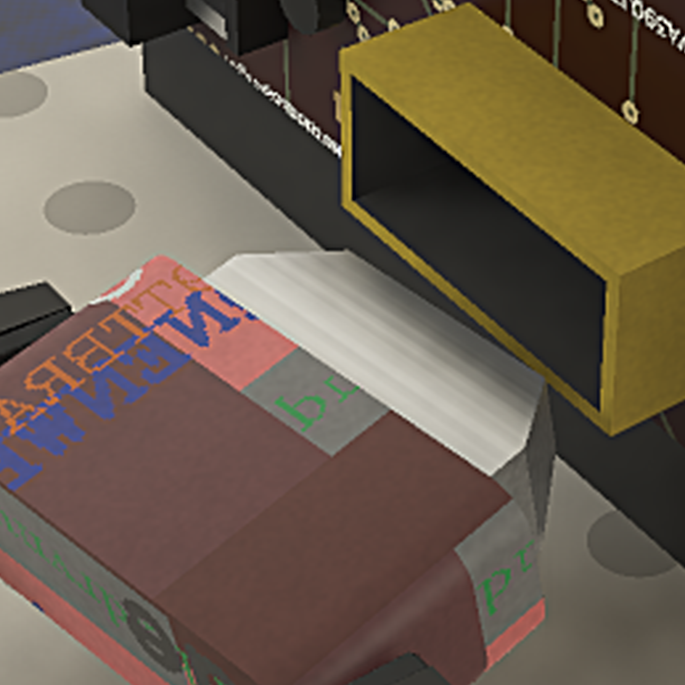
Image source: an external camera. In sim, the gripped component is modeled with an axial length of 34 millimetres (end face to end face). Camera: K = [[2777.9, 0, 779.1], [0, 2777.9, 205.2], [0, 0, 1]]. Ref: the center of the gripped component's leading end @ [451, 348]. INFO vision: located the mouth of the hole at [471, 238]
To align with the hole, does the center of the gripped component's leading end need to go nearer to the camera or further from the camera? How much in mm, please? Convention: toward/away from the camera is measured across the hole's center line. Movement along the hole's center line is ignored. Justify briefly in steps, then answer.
Leading end at [451, 348], hole at [471, 238]
Gap along the axis ≈ 3.1 mm
Pushed straight in, it lands at [483, 333]
Its miss has a component of 28.4 px further from the camera
Scale that way ≈ 6.17 px/mm
Offset = 28.4 / 6.17 = 4.6 mm
Answer: Nearer, 4.6 mm
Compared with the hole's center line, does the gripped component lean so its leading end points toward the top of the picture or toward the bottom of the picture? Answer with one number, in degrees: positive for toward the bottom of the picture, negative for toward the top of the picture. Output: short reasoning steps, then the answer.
Leading end at [451, 348]
30 mm back along its center line: [149, 587]
If it were straight, that would be at [106, 507]
The difference has a component of 91.9 px toward the bottom of the picture
At about 14.04 px/mm, that's 91.9 / 14.04 = 6.5 mm
Its tail end leans asin(6.5 / 30) = 13° that way, so its leading end points toward the top of the picture
Answer: -13
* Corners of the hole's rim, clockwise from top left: [350, 73], [606, 281], [599, 412], [352, 200]
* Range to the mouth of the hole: 21.3 cm
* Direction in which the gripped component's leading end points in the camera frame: [0.66, -0.54, 0.52]
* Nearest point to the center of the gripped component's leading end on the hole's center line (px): [438, 252]
